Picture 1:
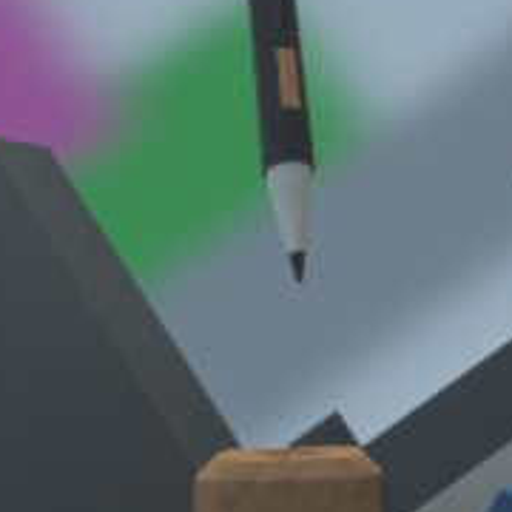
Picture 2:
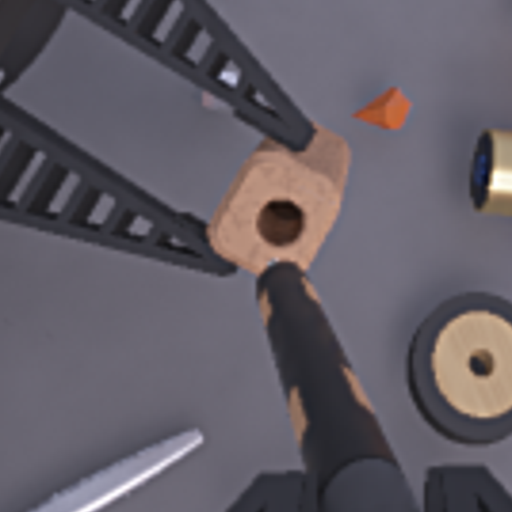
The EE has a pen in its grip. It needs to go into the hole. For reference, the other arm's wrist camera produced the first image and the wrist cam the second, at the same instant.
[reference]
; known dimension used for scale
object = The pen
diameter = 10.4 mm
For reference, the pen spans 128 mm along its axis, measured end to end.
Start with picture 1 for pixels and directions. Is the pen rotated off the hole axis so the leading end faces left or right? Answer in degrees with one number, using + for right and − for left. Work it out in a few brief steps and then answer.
Leading end at (299, 282)
50 mm back along its center line: (276, 50)
If it were straight, that would be at (303, 29)
The difference has a component of 26.4 px left
At about 4.91 px/mm, that's 26.4 / 4.91 = 5.4 mm
Its back end leans asin(5.4 / 50) = 6° that way, so its leading end points right
=> 6

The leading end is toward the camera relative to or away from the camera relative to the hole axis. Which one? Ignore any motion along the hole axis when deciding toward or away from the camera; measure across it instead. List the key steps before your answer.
Picture 1: leading end at (299, 282), hole at (291, 452)
Picture 2: leading end at (271, 260), hole at (280, 223)
Let g be the gap along the axis, d the offset away from picture 1's camera, and s the offset to the right in picture 1
s ≈ 1.1 mm
In picture 1 it looks 28.1 mm out along the axis: 1.0 g + 0.08 d = 28.1
In picture 2 it looks 1.8 mm across the axis (right is positive): 0.99 d - 0.11 s = 1.8
Solving: g = 27.9 mm, d = 1.9 mm
=> Away

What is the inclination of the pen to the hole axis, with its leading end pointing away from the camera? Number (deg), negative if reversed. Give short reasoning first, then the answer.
If it were straight, the pen would be seen about 97° from end-on
It's seen about 106° from end-on
Its back end leans 106 - 97 = 9° away from the camera, so its leading end points toward the camera
=> -9

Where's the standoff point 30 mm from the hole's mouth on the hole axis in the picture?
(293, 269)

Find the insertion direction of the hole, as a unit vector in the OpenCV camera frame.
[0.02, 0.95, -0.31]

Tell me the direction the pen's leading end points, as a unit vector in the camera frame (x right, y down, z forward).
[0.14, 0.88, -0.45]

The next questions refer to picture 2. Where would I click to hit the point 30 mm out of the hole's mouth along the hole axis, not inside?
(265, 254)

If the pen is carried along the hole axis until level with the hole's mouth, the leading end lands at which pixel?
(284, 230)

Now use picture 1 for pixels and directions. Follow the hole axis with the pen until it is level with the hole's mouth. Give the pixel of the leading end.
(297, 450)

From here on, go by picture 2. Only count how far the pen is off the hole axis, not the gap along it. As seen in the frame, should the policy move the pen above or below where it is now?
Above

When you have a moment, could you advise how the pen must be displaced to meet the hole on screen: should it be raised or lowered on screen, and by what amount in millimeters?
Raised, 1.9 mm
